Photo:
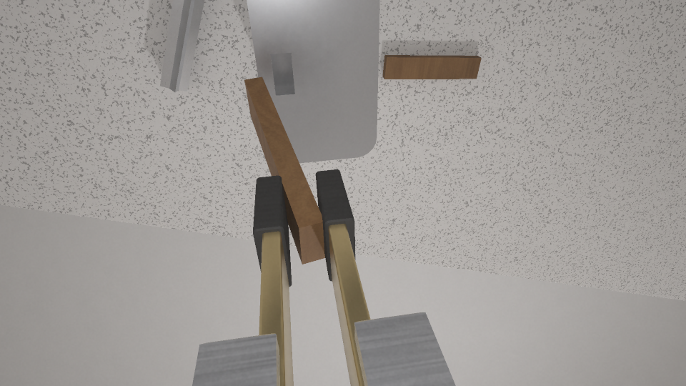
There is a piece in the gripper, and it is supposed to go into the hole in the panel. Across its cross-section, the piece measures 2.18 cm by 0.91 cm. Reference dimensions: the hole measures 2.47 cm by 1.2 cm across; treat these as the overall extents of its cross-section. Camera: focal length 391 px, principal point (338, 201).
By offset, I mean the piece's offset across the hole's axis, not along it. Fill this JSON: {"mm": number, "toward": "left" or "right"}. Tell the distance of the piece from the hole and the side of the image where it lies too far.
{"mm": 15, "toward": "left"}
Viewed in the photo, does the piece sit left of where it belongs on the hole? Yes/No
Yes
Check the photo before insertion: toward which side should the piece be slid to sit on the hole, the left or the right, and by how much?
The right, 15 mm
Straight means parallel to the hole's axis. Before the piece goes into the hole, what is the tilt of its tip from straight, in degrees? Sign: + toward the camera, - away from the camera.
+12°
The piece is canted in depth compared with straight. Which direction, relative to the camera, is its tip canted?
Toward the camera
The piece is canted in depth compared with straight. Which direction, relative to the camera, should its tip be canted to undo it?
Away from the camera
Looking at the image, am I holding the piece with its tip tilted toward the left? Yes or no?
Yes
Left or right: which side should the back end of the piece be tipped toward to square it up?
Left
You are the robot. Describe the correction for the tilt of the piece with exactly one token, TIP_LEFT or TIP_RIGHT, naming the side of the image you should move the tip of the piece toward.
TIP_RIGHT
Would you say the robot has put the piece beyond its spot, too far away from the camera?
Yes
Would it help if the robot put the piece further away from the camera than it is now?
No
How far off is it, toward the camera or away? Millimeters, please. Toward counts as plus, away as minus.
-2 mm
